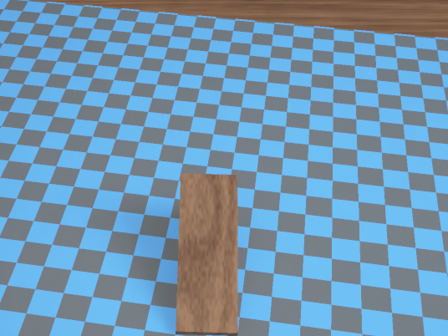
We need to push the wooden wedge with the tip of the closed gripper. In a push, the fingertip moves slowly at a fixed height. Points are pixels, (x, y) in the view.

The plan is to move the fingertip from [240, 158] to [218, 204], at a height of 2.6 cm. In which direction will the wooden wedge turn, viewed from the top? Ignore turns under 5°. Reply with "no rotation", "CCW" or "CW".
no rotation

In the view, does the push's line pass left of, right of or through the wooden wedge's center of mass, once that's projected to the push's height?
Through it
